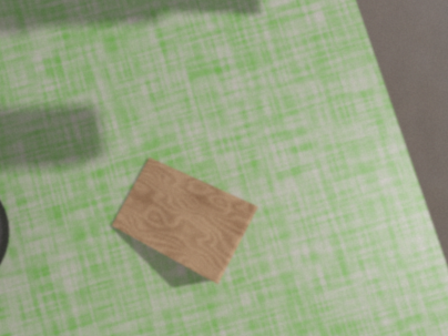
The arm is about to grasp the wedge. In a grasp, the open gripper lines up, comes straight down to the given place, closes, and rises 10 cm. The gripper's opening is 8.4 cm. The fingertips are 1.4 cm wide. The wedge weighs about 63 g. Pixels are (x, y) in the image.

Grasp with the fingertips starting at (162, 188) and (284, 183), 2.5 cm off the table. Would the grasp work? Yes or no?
No
